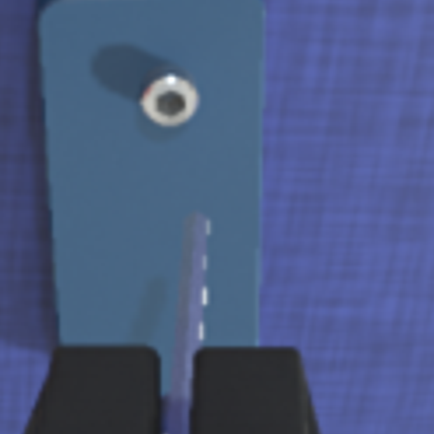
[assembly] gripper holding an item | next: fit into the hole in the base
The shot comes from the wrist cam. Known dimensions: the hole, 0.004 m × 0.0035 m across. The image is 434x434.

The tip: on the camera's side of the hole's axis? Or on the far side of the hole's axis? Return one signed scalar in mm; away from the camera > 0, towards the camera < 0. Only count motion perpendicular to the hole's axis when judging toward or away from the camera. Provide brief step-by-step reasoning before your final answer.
Tip at (196, 222), hole at (170, 103)
Gap along the axis ≈ 12.1 mm
Pushed straight in, it lands at (185, 167)
Its miss has a component of 66.0 px away from the camera
Scale that way ≈ 6.79 px/mm
Offset = 66.0 / 6.79 = 9.7 mm
Final answer: +9.7
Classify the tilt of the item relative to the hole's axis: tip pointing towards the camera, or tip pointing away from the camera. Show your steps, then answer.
If it were straight, the item would be seen about 35° from end-on
It's seen about 26° from end-on
Its back end leans 35 - 26 = 9° towards the camera, so its tip points away from the camera
Final answer: Away
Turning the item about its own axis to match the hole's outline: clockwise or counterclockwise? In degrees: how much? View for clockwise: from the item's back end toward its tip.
Can't tell exactly from this view: probably between 21 deg clockwise and 17 deg counterclockwise. A closer look or another angle would help.
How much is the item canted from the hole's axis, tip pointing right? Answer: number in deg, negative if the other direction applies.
+6
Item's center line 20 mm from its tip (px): (190, 302)
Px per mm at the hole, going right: 8.1
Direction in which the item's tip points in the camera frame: [0.00, -0.28, 0.96]
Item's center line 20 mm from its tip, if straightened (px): (216, 325)
